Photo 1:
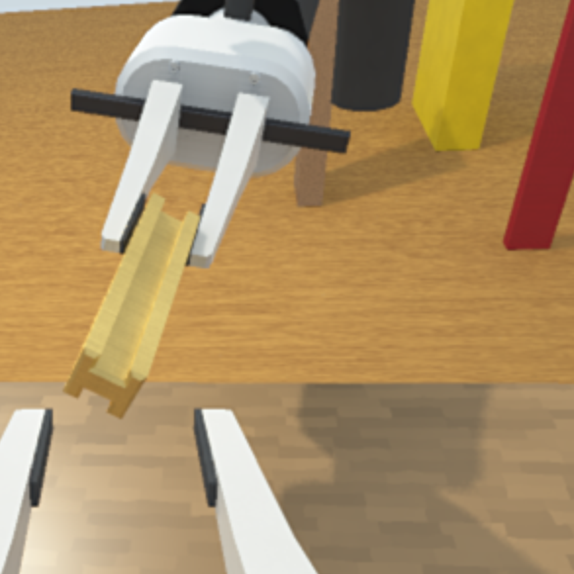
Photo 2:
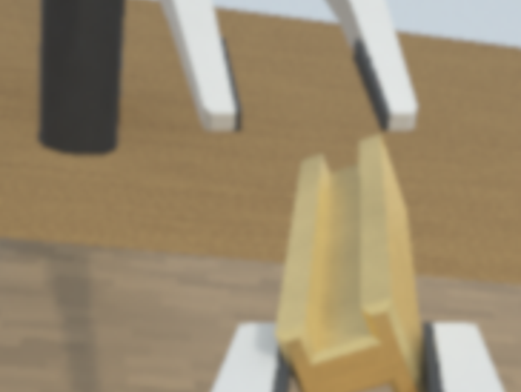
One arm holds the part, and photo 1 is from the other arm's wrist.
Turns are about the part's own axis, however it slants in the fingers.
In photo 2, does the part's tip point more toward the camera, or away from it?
Away
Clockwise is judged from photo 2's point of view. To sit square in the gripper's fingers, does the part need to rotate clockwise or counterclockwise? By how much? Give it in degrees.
19° clockwise
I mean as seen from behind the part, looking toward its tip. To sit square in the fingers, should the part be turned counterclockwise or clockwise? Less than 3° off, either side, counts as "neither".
Clockwise
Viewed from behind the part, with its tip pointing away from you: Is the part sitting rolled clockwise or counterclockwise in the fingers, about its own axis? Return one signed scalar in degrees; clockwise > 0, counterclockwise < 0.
-19
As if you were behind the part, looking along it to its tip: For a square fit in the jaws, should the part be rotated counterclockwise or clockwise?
Clockwise
